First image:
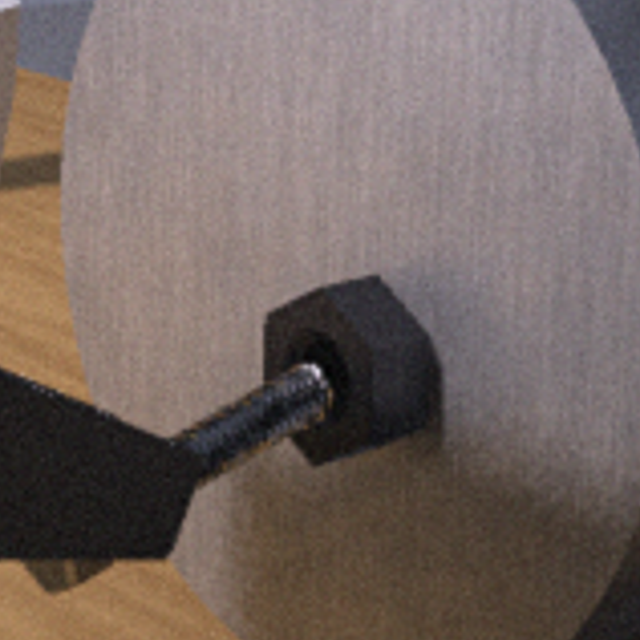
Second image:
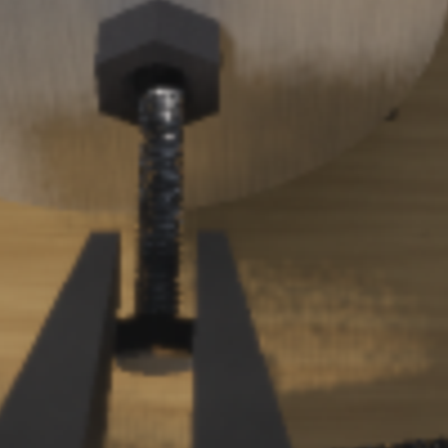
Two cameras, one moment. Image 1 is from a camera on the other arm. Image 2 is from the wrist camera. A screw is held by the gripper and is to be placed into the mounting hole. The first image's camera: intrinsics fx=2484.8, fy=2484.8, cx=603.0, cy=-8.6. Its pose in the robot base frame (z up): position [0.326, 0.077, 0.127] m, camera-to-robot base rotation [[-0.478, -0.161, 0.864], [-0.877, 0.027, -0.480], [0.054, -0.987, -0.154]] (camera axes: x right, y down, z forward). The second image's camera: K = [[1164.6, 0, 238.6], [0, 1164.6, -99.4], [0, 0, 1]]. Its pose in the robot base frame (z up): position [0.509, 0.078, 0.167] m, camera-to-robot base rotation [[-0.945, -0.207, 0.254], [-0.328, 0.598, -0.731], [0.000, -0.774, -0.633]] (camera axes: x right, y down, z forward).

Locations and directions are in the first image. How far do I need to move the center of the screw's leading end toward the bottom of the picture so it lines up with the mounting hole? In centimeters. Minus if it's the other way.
-0.10
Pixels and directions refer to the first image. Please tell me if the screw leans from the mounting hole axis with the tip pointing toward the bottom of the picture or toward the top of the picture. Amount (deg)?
13° up
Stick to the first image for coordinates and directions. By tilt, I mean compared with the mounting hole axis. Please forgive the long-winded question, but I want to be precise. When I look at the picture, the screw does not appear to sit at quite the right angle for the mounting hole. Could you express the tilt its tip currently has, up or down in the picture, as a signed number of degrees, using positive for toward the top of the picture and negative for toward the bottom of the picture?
+13°
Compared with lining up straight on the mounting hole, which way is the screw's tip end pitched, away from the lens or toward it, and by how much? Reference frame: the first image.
Toward the lens, 6°
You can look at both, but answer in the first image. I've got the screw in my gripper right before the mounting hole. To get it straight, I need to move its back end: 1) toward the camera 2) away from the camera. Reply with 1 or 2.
1
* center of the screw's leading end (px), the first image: [314, 388]
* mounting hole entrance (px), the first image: [316, 378]
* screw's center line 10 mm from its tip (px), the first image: [241, 430]
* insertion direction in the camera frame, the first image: [0.66, -0.08, 0.74]
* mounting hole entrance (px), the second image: [158, 89]
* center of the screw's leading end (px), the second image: [163, 97]
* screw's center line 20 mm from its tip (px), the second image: [158, 241]
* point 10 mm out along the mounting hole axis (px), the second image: [155, 148]
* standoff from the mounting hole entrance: 0.08 cm
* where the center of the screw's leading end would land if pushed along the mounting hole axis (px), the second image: [163, 93]
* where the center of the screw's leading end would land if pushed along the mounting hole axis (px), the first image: [320, 386]
